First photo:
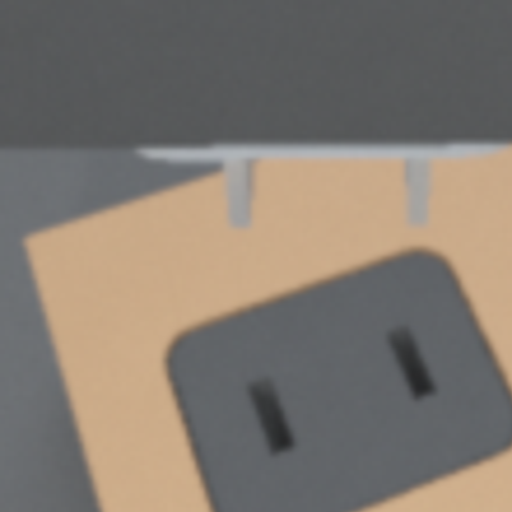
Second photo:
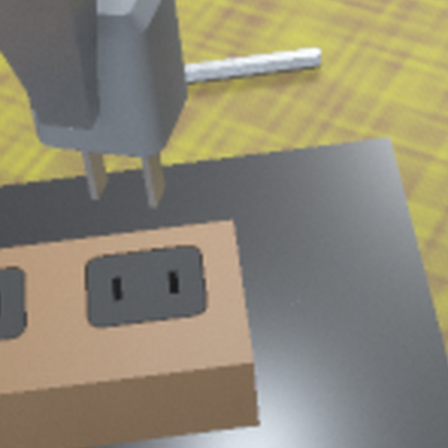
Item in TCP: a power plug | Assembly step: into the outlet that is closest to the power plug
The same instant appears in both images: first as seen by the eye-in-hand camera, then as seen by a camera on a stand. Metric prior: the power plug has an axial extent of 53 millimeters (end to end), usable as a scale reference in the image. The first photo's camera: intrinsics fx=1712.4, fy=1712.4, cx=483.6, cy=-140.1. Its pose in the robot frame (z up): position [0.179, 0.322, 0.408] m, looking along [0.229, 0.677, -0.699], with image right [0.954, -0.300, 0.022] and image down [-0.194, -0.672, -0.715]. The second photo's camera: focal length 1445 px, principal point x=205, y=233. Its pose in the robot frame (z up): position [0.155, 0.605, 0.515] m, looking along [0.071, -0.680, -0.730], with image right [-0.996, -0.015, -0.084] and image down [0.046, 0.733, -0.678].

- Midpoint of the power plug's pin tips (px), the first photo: x=329, y=192
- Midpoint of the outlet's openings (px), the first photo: x=341, y=388
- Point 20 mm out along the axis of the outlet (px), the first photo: x=332, y=259
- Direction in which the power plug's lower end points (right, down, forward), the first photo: [-0.05, 0.69, 0.73]
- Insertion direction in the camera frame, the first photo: [-0.02, 0.71, 0.70]
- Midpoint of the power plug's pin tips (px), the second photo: x=128, y=194
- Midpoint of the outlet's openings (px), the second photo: x=145, y=285
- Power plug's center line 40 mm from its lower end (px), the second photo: x=99, y=40
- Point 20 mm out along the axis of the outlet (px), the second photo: x=134, y=224
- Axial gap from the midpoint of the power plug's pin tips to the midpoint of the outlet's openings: 29.0 mm
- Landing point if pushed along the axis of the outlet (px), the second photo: x=144, y=285
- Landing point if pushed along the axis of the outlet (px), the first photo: x=343, y=389

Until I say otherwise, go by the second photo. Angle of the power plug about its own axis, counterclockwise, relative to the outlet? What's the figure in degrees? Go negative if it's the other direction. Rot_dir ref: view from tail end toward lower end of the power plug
-20.7

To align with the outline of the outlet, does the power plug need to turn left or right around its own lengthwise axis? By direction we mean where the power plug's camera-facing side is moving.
Right

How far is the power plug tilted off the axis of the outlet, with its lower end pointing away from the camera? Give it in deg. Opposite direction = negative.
-2.8

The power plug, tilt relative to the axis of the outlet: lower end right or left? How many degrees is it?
Right, 0.6 deg
